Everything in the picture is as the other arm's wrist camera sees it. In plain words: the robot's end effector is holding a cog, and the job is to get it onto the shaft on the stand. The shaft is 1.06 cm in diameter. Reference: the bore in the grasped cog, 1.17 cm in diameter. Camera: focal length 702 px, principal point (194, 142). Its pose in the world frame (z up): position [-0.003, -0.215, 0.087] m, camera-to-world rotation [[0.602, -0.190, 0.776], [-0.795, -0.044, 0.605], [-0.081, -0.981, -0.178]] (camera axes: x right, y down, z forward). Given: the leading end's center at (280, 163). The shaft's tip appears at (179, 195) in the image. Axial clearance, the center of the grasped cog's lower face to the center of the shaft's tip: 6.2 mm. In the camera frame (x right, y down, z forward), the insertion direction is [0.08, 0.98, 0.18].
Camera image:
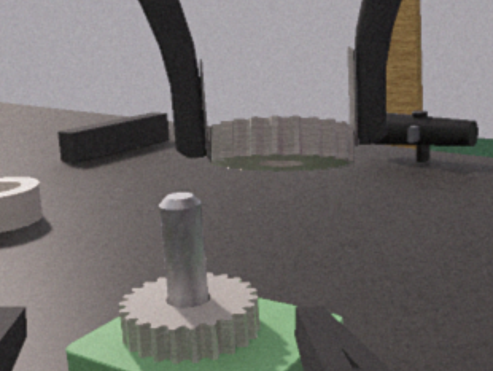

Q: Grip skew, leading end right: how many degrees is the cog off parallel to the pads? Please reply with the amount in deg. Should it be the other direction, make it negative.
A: -5
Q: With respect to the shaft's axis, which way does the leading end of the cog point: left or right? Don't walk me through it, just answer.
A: Left
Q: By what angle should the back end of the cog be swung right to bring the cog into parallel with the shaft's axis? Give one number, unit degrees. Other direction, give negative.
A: -5
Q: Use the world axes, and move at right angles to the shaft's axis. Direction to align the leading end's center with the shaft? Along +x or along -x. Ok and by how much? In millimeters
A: 15.6 mm -x
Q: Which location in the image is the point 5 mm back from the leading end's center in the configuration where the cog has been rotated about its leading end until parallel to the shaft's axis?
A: (279, 143)
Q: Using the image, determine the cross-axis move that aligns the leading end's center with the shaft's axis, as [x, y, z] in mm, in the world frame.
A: [-15.6, 20.6, 0.0]
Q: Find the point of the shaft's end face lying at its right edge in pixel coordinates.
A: (192, 195)
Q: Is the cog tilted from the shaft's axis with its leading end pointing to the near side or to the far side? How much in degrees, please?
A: 19° to the near side
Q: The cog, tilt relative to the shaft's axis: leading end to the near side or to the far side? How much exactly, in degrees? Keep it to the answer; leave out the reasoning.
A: 19° to the near side
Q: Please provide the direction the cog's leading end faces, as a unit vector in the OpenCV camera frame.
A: [-0.01, 0.99, -0.15]
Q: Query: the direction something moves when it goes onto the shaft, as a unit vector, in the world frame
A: [0.00, 0.00, -1.00]
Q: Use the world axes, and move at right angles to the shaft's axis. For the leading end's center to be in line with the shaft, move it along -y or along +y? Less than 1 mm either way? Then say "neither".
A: +y
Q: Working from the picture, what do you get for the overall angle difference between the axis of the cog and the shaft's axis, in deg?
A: 20
